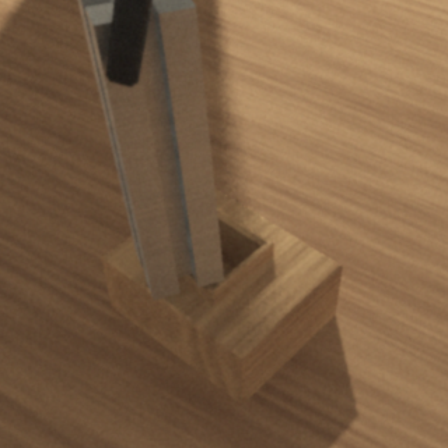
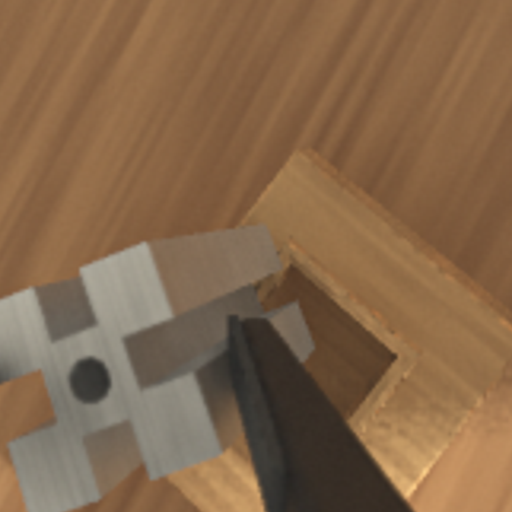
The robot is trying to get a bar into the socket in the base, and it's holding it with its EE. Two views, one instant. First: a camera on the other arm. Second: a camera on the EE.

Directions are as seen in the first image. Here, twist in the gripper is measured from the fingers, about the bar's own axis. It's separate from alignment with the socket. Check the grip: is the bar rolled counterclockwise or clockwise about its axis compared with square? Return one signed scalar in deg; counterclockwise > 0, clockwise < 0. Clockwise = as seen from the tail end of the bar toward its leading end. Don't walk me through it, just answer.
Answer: 21
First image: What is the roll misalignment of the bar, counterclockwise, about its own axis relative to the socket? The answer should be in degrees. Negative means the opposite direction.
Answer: -29
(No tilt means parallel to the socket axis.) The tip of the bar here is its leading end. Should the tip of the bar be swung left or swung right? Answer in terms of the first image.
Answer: It should be swung left.
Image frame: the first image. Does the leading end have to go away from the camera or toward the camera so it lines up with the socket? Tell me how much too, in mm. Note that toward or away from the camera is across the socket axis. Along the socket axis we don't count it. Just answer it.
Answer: 9.3 mm away
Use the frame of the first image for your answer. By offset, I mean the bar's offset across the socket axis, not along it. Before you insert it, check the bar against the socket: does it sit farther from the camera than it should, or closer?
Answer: Closer
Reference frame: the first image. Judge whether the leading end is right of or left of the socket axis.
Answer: Left
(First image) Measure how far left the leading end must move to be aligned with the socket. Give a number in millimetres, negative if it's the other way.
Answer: -9.6
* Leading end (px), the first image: [179, 265]
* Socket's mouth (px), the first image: [211, 244]
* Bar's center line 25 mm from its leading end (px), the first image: [168, 200]
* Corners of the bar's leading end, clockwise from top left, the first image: [135, 251], [202, 233], [224, 280], [153, 300]
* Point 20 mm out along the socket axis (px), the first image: [208, 194]
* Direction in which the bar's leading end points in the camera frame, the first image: [-0.02, 0.65, 0.76]
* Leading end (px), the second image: [233, 306]
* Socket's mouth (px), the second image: [302, 362]
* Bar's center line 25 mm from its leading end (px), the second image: [202, 322]
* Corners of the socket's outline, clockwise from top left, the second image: [290, 263], [398, 357], [315, 464], [210, 366]
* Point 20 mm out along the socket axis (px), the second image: [285, 387]
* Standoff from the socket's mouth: 2.2 mm
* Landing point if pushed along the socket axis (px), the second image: [235, 304]
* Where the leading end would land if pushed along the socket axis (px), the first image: [179, 270]
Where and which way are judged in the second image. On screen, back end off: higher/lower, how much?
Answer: Higher, 3°
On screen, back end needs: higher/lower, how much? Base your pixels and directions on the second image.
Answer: Lower, 3°
